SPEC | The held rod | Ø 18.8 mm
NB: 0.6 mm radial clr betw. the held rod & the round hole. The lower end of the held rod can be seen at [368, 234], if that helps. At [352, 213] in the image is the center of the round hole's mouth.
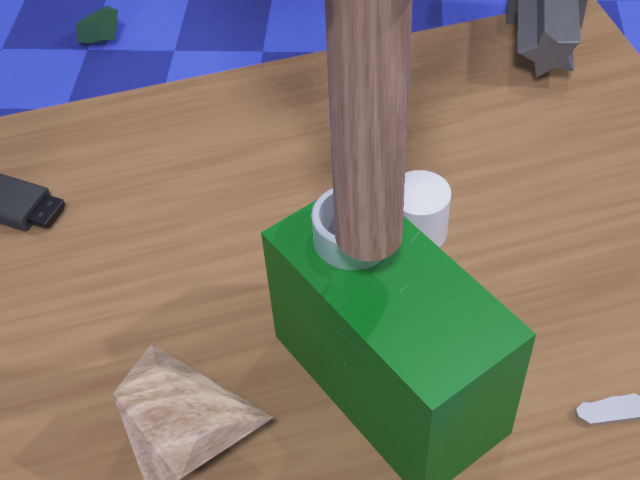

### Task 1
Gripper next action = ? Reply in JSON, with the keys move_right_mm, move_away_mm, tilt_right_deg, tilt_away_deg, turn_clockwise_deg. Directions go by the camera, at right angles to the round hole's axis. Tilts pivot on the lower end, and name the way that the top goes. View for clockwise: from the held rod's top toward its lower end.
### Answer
{"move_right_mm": -4.5, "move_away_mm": 14.7, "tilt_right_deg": 0, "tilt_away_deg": 0, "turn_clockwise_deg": 0}

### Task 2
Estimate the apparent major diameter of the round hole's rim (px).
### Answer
67

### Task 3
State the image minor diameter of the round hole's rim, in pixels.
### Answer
50

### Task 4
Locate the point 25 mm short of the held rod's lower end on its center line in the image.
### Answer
[368, 172]

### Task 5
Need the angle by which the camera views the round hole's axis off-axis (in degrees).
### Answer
41

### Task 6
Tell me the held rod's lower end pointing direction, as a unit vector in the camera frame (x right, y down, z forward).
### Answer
[0.04, 0.65, 0.76]

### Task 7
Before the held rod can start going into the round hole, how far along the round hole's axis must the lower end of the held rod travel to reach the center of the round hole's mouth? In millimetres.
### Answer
7.4 mm

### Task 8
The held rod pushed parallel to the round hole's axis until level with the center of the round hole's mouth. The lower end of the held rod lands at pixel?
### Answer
[368, 251]
